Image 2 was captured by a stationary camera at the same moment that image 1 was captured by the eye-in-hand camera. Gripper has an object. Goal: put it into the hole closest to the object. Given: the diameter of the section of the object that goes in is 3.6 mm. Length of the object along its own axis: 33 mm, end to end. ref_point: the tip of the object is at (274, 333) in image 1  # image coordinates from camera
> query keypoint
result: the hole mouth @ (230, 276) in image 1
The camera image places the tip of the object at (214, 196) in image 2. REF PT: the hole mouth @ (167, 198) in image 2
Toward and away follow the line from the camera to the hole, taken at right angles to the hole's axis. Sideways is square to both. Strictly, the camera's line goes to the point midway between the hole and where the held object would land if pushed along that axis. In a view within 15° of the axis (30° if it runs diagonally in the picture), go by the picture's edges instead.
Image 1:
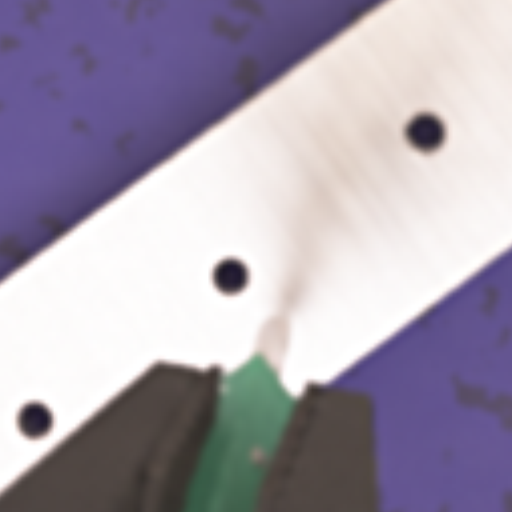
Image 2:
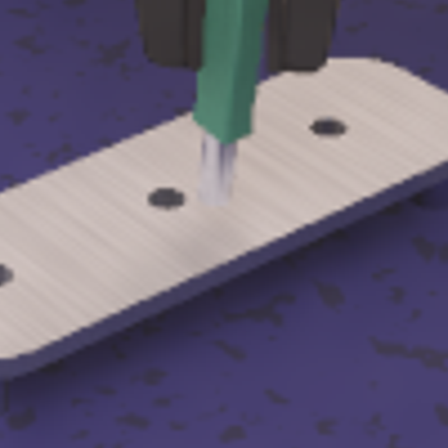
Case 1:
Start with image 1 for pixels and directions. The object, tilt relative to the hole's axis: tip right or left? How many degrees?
Left, 6 deg
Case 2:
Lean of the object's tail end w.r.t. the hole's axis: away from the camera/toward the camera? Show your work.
Tip at (274, 333)
20 mm back along its center line: (240, 461)
If it were straight, that would be at (222, 435)
The difference has a component of 13.4 px away from the camera
At about 13.34 px/mm, that's 13.4 / 13.34 = 1.0 mm
Its tail end leans asin(1.0 / 20) = 3° that way, so its tip points toward the camera
Answer: Away
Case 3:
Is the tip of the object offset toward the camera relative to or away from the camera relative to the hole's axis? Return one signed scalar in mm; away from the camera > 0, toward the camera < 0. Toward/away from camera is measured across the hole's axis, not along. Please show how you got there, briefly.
Image 1: tip at (274, 333), hole at (230, 276)
Image 2: tip at (214, 196), hole at (167, 198)
Let g be the gap along the axis, d the offset away from image 1's camera, and s the offset to the right in image 1
s ≈ 6.0 mm
In image 1 it looks 1.8 mm out along the axis: 0.38 g + 0.92 d - 0.05 s = 1.8
In image 2 it looks 0.2 mm out along the axis: 0.83 g - 0.49 d - 0.26 s = 0.2
Solving: g = 2.8 mm, d = 1.1 mm
Answer: +1.1
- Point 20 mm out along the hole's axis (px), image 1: (171, 365)
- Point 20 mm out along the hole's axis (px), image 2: (167, 33)
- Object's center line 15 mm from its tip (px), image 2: (227, 79)
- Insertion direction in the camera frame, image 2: [0.08, 0.84, 0.54]
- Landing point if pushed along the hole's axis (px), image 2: (214, 219)
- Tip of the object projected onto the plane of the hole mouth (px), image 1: (280, 321)
